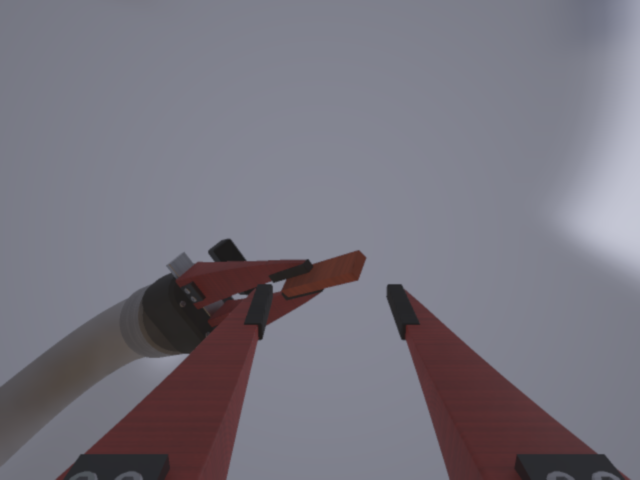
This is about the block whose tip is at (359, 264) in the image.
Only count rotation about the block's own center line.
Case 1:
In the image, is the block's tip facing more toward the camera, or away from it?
Toward
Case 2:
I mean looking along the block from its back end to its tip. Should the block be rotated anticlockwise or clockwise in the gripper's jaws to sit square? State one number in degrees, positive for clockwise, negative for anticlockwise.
-15.1
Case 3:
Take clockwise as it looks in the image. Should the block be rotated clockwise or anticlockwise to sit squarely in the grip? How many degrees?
15.1° clockwise
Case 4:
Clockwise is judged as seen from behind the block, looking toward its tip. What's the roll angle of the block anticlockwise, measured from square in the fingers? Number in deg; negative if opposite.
-15.1
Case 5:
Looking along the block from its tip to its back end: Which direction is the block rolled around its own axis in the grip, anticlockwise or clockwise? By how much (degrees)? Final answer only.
15.1° anticlockwise
